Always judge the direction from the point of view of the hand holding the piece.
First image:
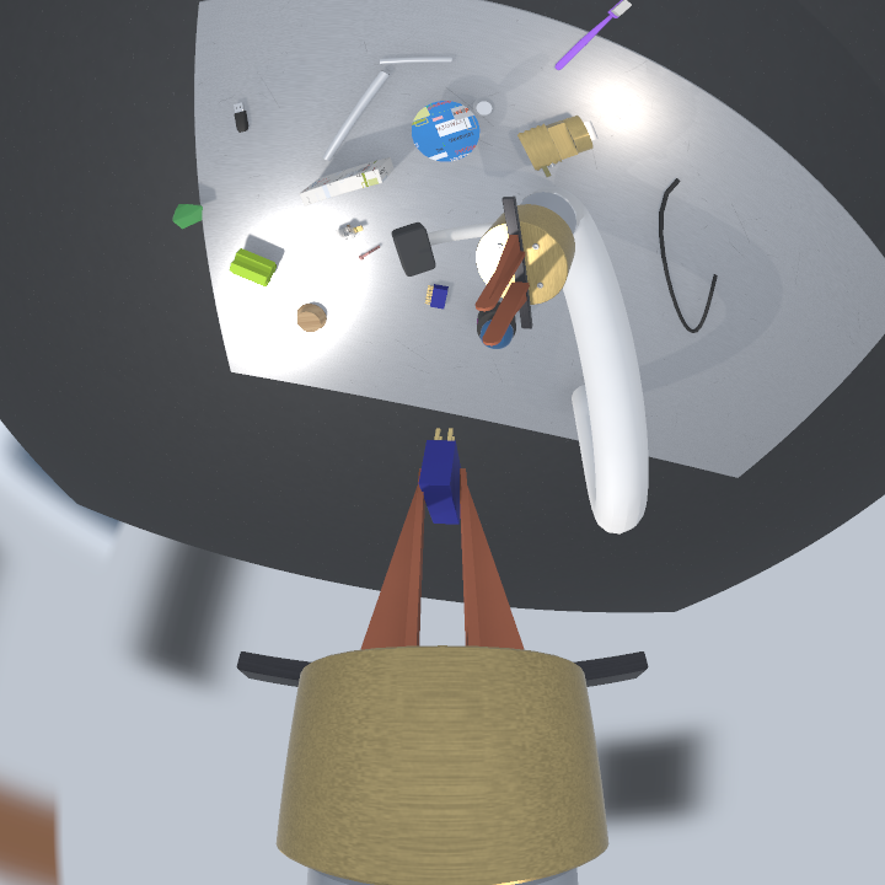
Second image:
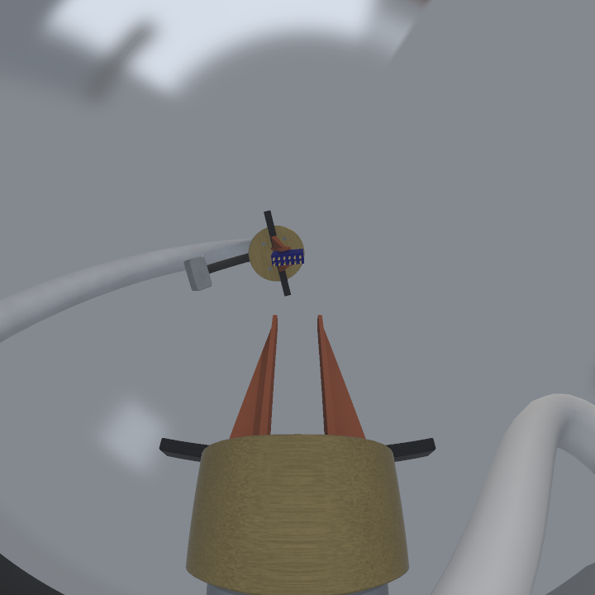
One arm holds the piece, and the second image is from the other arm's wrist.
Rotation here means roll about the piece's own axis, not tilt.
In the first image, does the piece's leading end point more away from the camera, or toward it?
away
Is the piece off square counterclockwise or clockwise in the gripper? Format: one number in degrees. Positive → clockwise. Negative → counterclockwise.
-8.3
